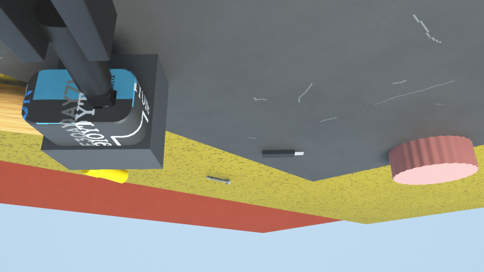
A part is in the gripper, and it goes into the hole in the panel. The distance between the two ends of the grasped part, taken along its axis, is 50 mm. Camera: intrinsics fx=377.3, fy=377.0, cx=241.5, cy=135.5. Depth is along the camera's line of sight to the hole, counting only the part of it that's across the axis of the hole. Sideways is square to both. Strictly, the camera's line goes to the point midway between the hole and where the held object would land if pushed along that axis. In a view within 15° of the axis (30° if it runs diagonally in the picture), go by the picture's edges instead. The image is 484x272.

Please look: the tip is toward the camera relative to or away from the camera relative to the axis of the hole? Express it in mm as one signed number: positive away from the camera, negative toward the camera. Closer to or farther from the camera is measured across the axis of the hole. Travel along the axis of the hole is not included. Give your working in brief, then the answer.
Tip at (102, 97), hole at (105, 98)
Gap along the axis ≈ 0.7 mm
Pushed straight in, it lands at (103, 97)
Its miss has a component of 1.3 px away from the camera
Scale that way ≈ 2.33 px/mm
Offset = 1.3 / 2.33 = 0.6 mm
So: 0.6

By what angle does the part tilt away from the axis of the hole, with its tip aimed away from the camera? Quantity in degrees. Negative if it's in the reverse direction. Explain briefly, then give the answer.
If it were straight, the part would be seen about 34° from end-on
It's seen about 28° from end-on
Its tail end leans 34 - 28 = 6° toward the camera, so its tip points away from the camera
So: 6

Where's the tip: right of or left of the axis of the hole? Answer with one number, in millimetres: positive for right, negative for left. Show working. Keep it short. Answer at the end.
Tip at (102, 97), hole at (105, 98)
Gap along the axis ≈ 0.7 mm
Pushed straight in, it lands at (103, 97)
Its miss has a component of 1.6 px left
Scale that way ≈ 2.77 px/mm
Offset = 1.6 / 2.77 = 0.6 mm
So: -0.6
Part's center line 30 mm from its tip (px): (80, 52)
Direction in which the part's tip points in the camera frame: [-0.13, 0.34, 0.93]
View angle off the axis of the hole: 34°
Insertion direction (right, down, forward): [0.00, 0.38, 0.93]
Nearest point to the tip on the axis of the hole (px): (104, 97)
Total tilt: 7°
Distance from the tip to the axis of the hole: 0.8 mm
